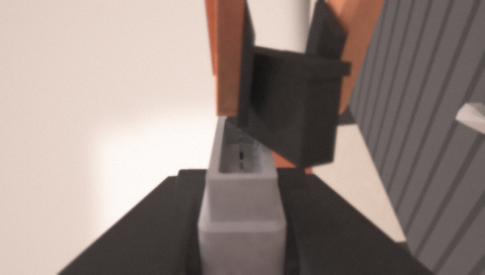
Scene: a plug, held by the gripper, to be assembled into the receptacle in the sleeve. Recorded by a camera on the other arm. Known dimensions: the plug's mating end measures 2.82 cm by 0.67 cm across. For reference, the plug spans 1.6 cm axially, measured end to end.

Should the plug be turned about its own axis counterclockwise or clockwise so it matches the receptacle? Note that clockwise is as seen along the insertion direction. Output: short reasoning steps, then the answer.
Across its leading end, its midline runs from (256, 141) to (286, 136)
Matched to the receptacle, that would run from (254, 138) to (289, 139)
So it's rolled about 25° counterclockwise
=> Clockwise
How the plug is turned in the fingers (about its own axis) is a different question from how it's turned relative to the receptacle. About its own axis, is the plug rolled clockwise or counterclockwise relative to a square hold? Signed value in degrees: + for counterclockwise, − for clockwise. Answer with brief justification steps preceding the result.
Across its leading end, its midline runs from (256, 141) to (286, 136)
Square in the fingers, that would run from (254, 139) to (289, 138)
So it's rolled about 20° counterclockwise
=> +20
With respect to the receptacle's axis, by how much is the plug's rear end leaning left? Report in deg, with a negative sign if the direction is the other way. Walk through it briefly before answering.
Leading end at (271, 138)
10 mm back along its center line: (274, 86)
If it were straight, that would be at (272, 86)
The difference has a component of 1.3 px right
At about 5.63 px/mm, that's 1.3 / 5.63 = 0.2 mm
Its rear end leans asin(0.2 / 10) = 1° that way, so its leading end points left
=> -1
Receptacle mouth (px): (241, 140)
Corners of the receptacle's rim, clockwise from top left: (225, 118), (256, 117), (265, 173), (217, 173)
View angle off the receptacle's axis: 70°
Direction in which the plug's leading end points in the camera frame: [-0.01, 0.94, 0.33]
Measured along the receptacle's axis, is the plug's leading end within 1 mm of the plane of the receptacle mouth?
Yes
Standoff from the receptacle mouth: 0.3 mm
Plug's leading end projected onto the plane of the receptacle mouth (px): (271, 140)
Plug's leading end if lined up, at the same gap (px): (241, 138)
